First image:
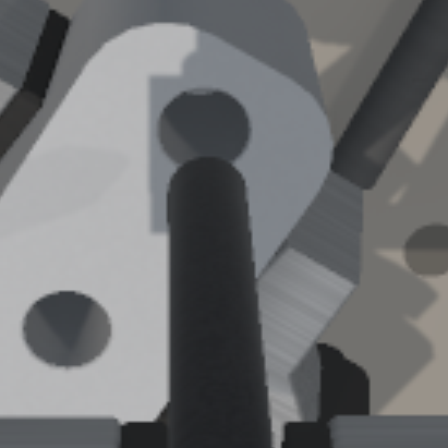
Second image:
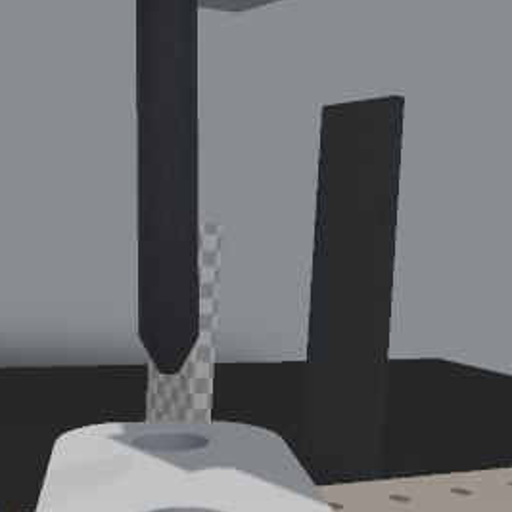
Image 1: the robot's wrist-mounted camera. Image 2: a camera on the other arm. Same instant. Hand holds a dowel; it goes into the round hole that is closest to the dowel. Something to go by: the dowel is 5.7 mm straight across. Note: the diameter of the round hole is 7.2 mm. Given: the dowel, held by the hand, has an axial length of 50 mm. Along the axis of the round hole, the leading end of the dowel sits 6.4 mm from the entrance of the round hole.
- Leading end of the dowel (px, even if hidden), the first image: (205, 169)
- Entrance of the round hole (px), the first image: (203, 130)
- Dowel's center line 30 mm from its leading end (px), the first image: (219, 427)
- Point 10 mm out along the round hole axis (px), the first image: (207, 193)
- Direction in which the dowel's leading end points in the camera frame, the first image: [-0.01, -0.30, 0.95]
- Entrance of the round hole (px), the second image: (169, 440)
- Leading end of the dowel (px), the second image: (169, 372)
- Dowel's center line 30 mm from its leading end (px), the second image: (166, 53)
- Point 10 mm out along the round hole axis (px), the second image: (168, 334)
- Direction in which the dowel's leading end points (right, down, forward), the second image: [0.01, 1.00, 0.02]
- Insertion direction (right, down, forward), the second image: [0.01, 1.00, 0.02]
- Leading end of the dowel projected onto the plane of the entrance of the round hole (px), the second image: (169, 440)
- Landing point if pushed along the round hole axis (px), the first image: (203, 130)
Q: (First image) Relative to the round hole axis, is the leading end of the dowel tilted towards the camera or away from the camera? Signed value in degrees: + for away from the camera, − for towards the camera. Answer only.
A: 0.0
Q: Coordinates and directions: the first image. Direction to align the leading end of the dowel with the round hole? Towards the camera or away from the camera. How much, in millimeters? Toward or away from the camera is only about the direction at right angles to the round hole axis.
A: 0.0 mm
